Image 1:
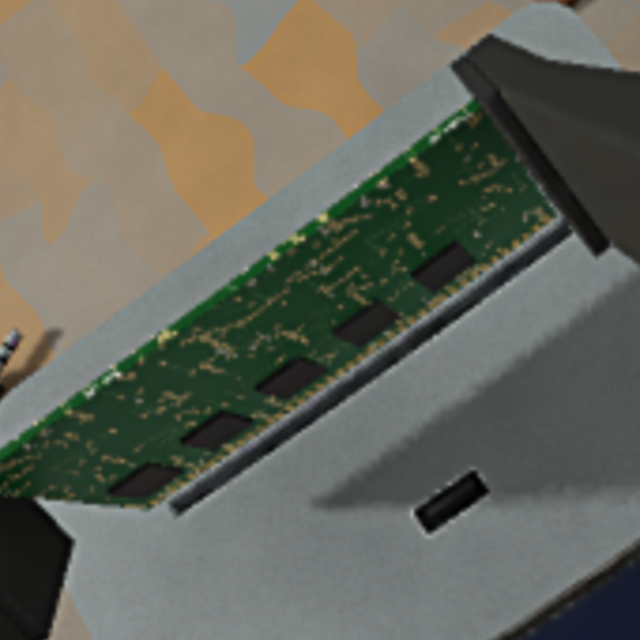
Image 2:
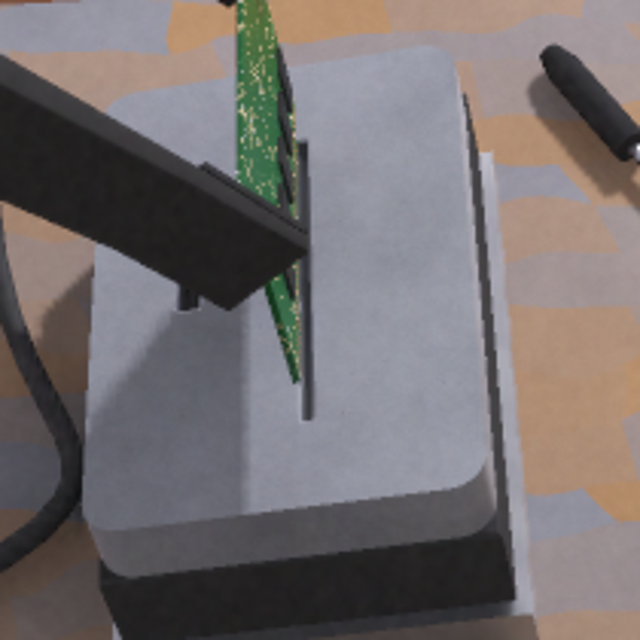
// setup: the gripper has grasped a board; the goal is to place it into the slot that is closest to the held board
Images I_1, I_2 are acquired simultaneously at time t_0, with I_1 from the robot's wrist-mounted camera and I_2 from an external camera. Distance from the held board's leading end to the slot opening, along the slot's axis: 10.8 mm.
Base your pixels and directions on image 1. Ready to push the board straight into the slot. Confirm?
Yes. It's lined up and straight, so push it straight in.
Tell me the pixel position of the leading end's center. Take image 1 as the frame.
(347, 366)
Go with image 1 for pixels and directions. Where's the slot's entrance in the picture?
(367, 374)
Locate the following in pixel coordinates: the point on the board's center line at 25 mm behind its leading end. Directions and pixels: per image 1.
(293, 344)
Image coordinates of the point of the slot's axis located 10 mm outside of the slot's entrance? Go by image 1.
(349, 367)
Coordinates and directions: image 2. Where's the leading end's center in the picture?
(294, 239)
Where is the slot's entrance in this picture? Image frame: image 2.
(303, 273)
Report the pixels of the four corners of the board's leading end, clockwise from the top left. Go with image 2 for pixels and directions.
(289, 114), (296, 113), (300, 376), (293, 377)
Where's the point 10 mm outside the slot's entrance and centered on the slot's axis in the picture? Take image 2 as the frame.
(295, 242)
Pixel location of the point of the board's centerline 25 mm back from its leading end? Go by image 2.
(271, 158)
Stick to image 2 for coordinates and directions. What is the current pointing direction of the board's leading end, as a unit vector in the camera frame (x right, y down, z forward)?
[0.24, 0.64, 0.73]
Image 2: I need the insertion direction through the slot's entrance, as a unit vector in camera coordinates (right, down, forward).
[0.24, 0.64, 0.73]
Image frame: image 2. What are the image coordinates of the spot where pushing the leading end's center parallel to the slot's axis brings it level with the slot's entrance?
(304, 272)
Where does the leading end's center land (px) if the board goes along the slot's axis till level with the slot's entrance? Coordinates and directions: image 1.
(366, 374)
